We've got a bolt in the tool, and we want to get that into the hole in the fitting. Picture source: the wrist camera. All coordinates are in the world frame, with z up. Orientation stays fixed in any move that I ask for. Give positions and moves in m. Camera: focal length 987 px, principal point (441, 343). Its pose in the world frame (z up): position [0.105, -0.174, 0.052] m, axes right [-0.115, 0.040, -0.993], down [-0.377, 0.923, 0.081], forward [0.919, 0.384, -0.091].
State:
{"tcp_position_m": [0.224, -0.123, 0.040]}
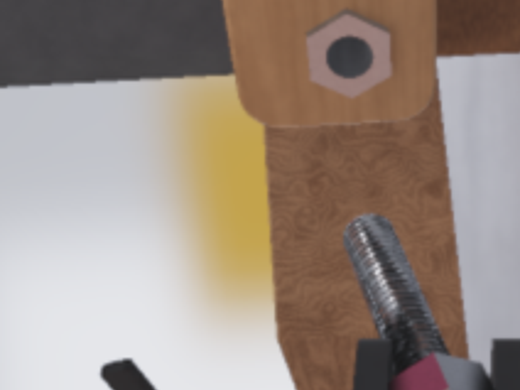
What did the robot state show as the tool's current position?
[0.224, -0.123, 0.040]

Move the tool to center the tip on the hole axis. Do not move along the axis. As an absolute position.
[0.223, -0.125, 0.040]

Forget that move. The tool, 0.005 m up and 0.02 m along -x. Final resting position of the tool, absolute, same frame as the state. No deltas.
[0.204, -0.123, 0.045]
